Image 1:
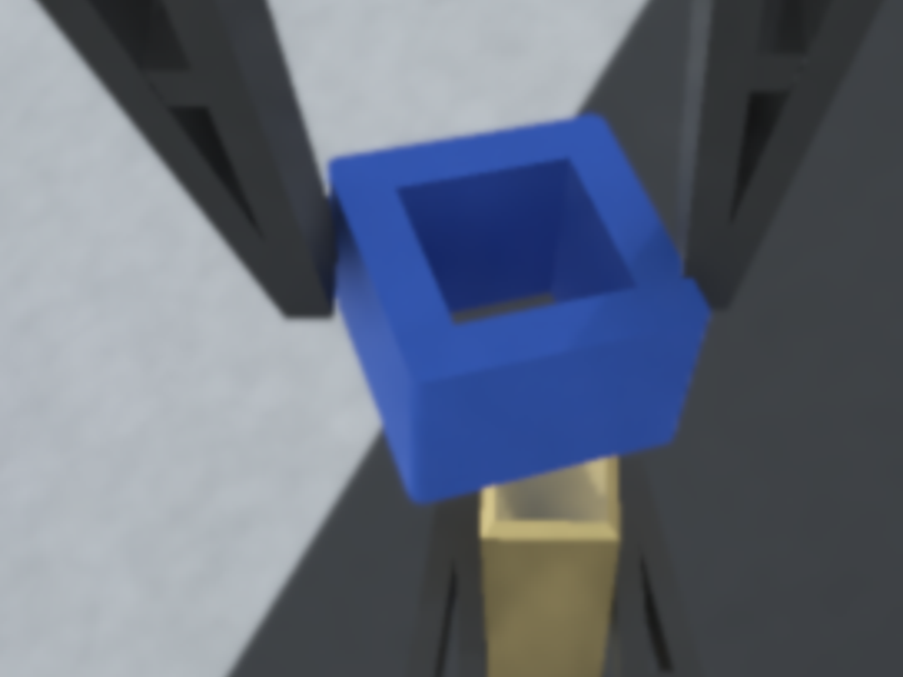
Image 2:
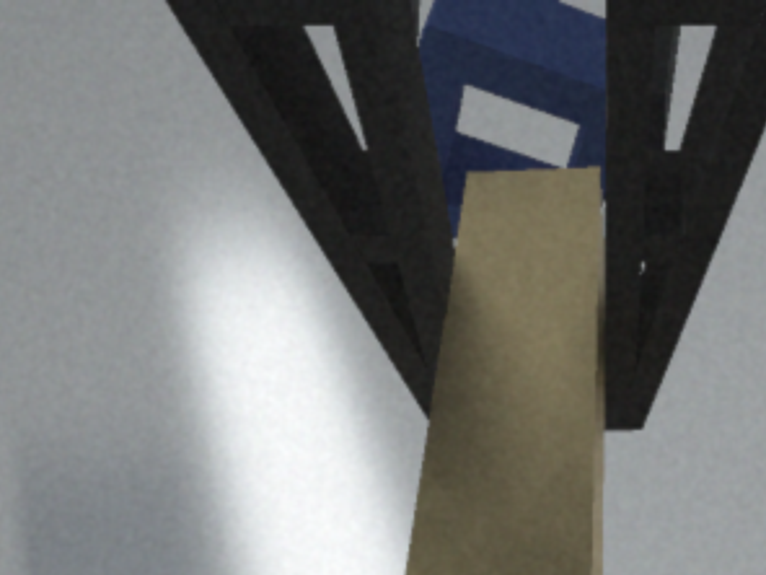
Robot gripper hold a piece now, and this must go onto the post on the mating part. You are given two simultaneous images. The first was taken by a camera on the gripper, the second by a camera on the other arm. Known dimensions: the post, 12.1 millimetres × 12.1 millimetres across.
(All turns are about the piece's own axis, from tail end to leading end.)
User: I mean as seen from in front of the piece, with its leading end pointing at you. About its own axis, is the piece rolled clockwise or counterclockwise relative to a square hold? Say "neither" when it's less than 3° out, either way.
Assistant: clockwise
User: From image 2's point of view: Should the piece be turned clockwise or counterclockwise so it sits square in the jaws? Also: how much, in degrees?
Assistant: 20° counterclockwise
